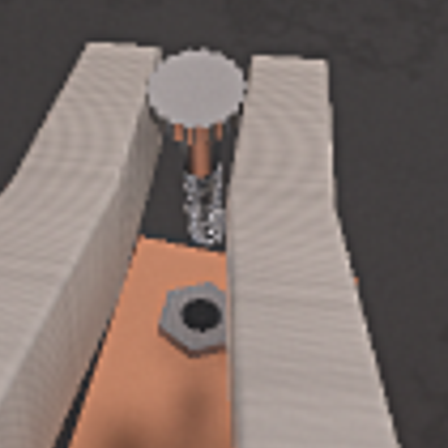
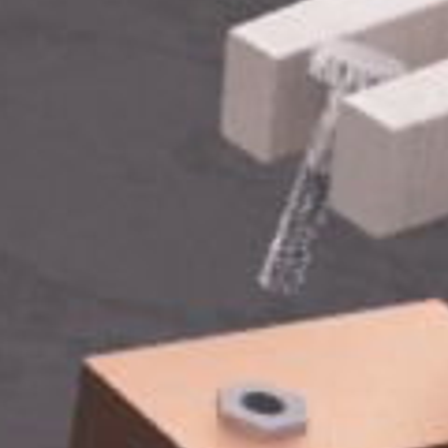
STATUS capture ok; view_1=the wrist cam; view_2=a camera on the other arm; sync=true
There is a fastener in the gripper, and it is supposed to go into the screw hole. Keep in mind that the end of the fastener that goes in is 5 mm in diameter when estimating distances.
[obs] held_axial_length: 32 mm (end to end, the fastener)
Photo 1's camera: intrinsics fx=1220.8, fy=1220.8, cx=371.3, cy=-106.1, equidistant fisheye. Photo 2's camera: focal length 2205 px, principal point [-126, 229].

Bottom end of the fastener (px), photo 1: [206, 231]
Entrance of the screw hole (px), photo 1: [201, 315]
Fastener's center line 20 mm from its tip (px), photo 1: [200, 147]
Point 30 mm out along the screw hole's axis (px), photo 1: [208, 178]
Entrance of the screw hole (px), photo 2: [263, 403]
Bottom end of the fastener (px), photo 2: [277, 285]
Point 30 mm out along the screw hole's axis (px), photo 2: [302, 197]
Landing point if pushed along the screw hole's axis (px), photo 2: [255, 405]
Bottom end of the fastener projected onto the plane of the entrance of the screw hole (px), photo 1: [202, 307]
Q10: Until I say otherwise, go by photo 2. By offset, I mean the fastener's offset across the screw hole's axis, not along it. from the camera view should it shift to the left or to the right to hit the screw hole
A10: to the right
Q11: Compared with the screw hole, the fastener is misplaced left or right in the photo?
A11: Left
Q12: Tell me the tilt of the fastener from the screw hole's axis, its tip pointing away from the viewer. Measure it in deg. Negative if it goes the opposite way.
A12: -4
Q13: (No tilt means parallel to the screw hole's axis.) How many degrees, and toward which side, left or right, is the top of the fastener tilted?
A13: 9 degrees, right
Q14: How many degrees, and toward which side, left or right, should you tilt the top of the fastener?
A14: 9 degrees, left
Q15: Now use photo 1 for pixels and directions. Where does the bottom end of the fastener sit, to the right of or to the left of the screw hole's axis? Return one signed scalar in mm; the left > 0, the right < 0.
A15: 0
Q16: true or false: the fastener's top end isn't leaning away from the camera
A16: true
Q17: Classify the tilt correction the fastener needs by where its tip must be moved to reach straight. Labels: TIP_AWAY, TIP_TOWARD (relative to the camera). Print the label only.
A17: TIP_TOWARD
